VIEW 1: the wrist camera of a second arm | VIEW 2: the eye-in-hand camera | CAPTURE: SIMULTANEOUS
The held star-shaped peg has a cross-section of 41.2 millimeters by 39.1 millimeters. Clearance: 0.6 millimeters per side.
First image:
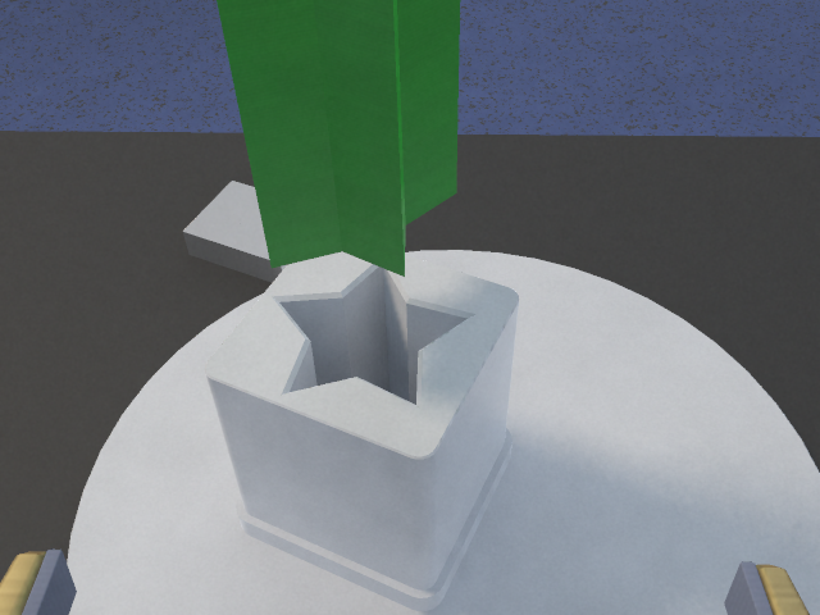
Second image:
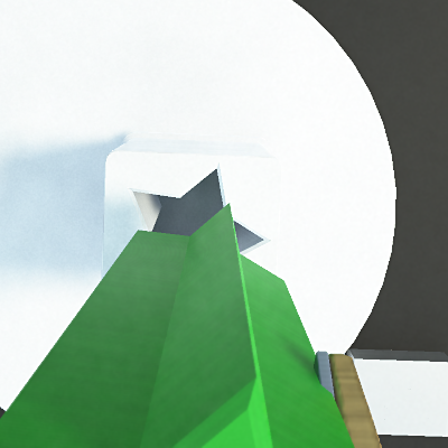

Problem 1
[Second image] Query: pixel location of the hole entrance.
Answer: [190, 237]
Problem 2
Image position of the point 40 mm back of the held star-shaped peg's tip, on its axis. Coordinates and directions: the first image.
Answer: [334, 38]
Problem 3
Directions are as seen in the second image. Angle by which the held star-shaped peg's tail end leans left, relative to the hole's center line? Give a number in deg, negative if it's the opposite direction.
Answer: 1
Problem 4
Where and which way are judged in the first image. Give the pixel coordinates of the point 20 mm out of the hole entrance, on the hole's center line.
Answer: [361, 264]
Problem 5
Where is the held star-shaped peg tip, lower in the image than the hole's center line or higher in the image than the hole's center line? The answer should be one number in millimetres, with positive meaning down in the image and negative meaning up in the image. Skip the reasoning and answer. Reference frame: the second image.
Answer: 5.0
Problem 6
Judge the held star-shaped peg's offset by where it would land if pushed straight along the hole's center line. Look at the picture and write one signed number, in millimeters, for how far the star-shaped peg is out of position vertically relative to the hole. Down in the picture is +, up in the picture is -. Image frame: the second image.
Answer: +5.0 mm
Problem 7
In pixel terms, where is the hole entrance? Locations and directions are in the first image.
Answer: [366, 330]
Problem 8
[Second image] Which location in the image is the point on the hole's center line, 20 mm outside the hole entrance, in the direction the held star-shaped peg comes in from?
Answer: [188, 252]
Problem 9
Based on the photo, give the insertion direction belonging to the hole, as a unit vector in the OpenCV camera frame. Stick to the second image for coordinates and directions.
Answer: [0.00, -0.09, 1.00]
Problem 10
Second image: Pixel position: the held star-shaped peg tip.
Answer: [203, 277]
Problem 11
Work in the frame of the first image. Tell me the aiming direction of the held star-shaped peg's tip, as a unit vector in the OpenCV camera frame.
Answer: [0.02, 0.66, 0.75]
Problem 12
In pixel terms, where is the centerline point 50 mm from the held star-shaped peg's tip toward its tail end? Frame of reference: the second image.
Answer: [197, 334]
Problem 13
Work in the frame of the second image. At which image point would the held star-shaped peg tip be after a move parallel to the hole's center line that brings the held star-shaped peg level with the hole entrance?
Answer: [203, 253]
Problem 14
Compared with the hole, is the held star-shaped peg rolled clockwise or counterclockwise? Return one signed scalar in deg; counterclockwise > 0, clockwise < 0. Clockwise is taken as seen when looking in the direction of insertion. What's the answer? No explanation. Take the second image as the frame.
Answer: 1
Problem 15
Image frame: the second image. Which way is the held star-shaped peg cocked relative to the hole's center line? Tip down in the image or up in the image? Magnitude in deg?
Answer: Down, 3 deg
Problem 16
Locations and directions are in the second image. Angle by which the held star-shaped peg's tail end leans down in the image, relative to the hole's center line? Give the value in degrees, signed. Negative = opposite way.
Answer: -3
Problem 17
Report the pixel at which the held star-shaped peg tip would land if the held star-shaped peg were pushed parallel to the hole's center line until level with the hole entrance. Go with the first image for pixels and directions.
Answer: [360, 309]
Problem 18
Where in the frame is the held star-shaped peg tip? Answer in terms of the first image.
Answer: [352, 214]
